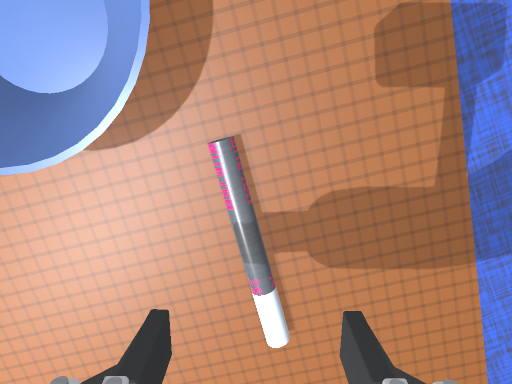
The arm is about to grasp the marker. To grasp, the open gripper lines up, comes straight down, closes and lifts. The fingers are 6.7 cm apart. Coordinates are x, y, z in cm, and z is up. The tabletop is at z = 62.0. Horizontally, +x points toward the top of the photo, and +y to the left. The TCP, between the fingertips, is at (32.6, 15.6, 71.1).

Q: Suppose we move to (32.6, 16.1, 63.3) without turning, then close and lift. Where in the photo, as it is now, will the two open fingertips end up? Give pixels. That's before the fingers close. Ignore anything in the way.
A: (193, 248) and (302, 249)

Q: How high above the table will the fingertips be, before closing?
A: 1.3 cm

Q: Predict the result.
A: It slips out of the fingers as they lift.
